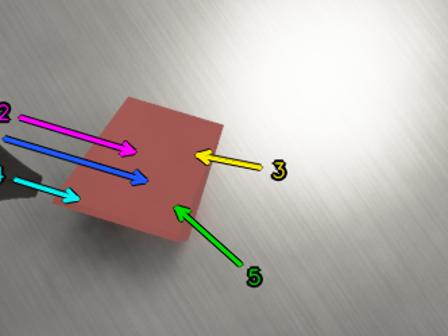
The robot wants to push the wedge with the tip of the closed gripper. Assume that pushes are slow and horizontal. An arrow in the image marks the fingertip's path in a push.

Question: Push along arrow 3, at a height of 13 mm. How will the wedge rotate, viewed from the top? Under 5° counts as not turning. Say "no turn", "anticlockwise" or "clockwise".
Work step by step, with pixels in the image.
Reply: The push goes from [259, 167] to [198, 155].
In the image, it goes mostly left.
The center of mass is at [146, 180].
The push's line passes above the center of mass.
Pushing left, above the center of mass, turns it counterclockwise.
Answer: anticlockwise
